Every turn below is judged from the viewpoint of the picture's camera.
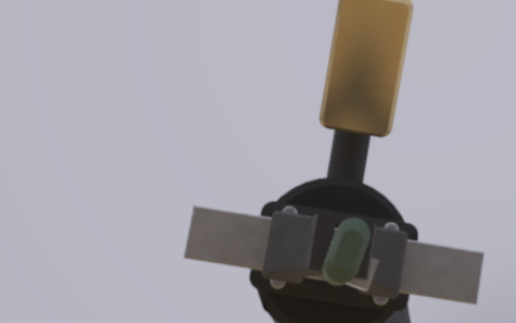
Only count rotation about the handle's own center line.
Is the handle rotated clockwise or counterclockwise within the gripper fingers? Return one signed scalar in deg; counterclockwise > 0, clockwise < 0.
-11
